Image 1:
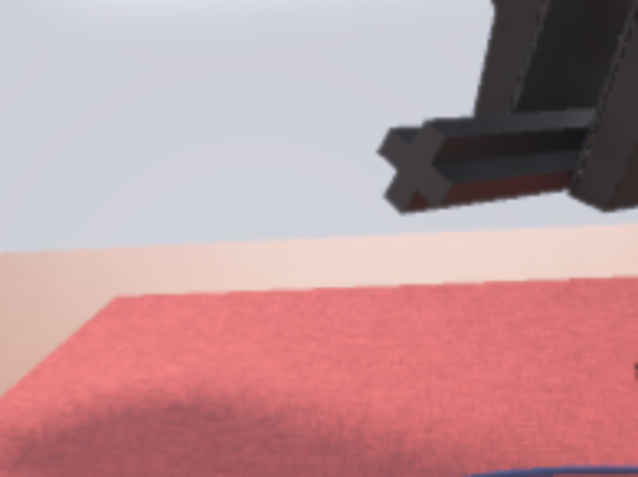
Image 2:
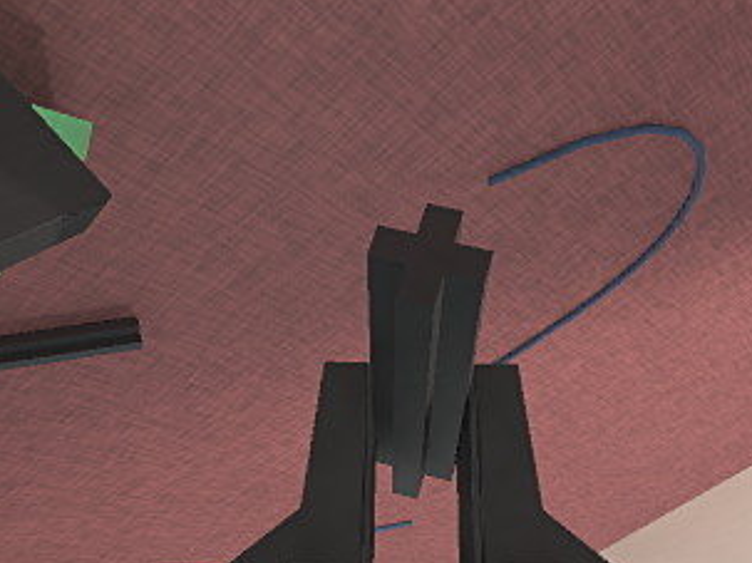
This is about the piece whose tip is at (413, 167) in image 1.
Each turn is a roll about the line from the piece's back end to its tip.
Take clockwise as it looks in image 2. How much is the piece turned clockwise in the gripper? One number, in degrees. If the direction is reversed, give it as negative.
15

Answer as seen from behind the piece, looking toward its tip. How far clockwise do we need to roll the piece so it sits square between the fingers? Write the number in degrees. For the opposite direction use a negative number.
15
